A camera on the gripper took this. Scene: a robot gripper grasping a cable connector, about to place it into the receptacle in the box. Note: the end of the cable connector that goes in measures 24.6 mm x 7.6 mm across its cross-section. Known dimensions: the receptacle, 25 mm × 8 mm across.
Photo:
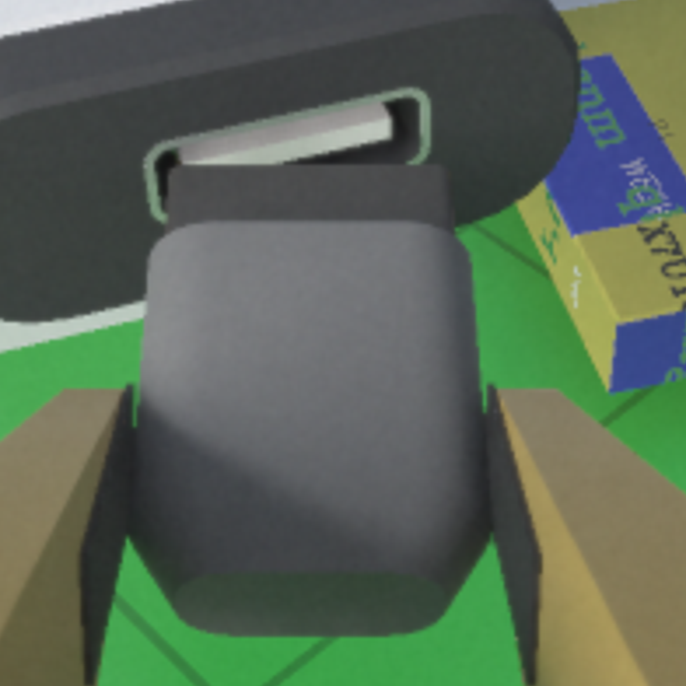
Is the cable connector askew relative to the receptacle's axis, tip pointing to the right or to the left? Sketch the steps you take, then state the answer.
Tip at (310, 192)
30 mm back along its center line: (310, 481)
If it were straight, that would be at (421, 440)
The difference has a component of 119.1 px to the left
At about 13.13 px/mm, that's 119.1 / 13.13 = 9.1 mm
Its rear end leans asin(9.1 / 30) = 18° that way, so its tip points to the right
So: Right

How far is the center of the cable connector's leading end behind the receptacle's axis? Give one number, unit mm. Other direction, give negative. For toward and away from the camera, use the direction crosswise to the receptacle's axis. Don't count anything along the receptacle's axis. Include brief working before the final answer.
Tip at (310, 192), receptacle at (290, 156)
Gap along the axis ≈ 6.5 mm
Pushed straight in, it lands at (290, 147)
Its miss has a component of 8.0 px toward the viewer
Scale that way ≈ 8.26 px/mm
Offset = 8.0 / 8.26 = 1.0 mm
So: -1.0

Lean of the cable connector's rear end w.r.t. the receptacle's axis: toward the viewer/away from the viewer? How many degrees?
2° away

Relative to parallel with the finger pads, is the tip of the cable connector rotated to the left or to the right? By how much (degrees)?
0°

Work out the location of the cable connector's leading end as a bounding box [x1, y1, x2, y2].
[167, 162, 452, 221]

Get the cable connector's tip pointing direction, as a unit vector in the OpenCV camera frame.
[0.00, -0.77, 0.64]

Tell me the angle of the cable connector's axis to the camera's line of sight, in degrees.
47

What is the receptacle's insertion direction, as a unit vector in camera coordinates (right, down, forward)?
[-0.28, -0.66, 0.70]

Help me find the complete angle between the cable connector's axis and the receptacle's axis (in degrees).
18
